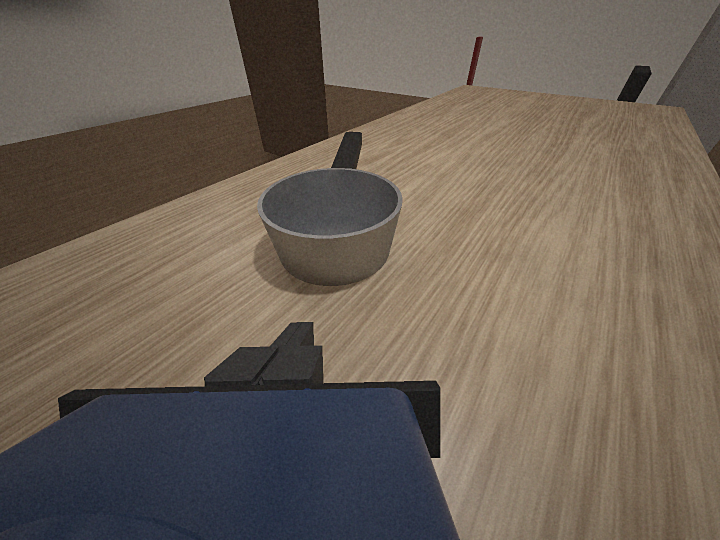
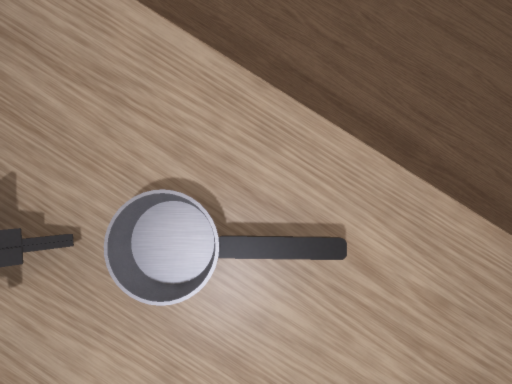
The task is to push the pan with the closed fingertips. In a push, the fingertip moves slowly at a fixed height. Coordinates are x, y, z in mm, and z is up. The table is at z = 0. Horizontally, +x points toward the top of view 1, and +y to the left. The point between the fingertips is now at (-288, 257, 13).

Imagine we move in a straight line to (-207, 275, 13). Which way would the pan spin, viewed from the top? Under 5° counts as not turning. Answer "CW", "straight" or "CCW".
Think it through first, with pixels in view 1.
The push goes from (303, 340) to (296, 255).
In view 1, it goes mostly up.
The center of mass is at (335, 221). Projected to the push's height, it's at (336, 228).
The push's line passes left of the center of mass.
Pushing up, left of the center of mass, turns it clockwise.
Answer: CW
